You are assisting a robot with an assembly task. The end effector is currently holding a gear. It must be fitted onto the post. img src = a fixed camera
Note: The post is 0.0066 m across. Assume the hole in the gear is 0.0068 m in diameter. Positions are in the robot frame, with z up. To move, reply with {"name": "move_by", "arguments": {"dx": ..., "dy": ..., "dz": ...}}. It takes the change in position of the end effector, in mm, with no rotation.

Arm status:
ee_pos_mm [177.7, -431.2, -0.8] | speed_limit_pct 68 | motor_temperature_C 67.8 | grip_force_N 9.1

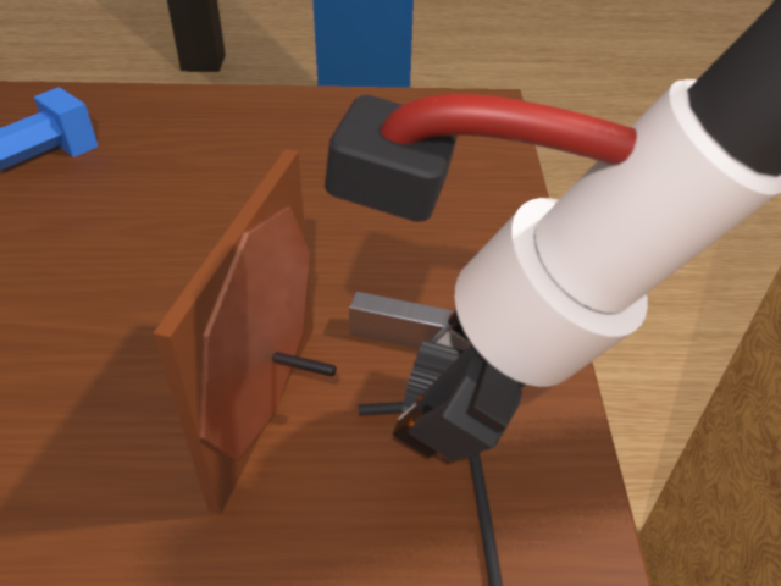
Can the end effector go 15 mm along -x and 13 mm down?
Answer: {"name": "move_by", "arguments": {"dx": -15.0, "dy": 0.0, "dz": -13.0}}
